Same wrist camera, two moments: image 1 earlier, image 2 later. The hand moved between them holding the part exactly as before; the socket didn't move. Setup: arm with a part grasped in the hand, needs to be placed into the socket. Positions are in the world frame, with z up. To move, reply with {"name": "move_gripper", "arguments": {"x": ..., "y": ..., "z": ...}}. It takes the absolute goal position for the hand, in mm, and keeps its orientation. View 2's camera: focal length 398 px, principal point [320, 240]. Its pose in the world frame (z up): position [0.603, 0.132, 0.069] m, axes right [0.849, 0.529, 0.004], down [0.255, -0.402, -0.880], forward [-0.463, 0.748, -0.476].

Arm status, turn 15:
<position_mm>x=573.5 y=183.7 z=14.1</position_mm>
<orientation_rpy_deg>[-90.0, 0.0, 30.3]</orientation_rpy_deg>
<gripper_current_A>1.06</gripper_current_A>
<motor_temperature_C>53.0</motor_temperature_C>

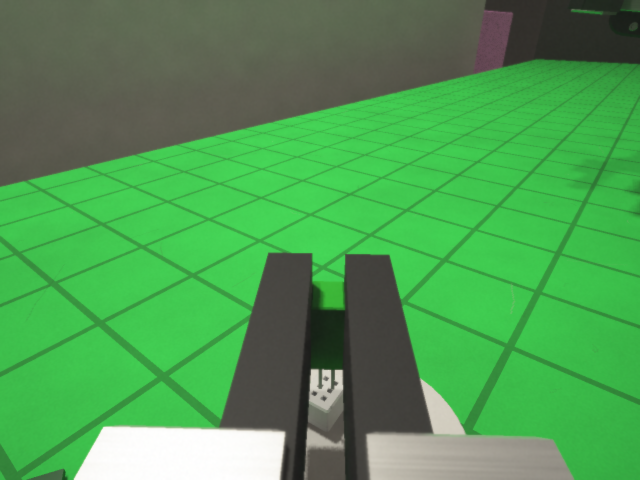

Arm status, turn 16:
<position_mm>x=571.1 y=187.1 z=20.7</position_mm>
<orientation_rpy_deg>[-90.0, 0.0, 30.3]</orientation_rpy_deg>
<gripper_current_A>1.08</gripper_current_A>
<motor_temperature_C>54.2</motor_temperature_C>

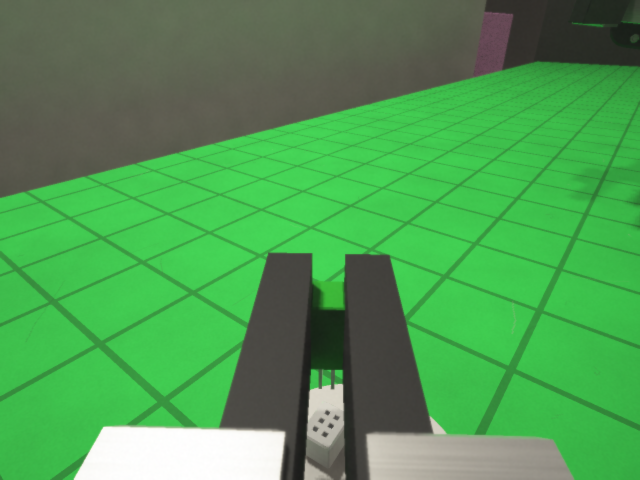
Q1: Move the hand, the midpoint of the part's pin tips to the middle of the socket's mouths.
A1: {"name": "move_gripper", "arguments": {"x": 571.2, "y": 187.2, "z": 6.2}}
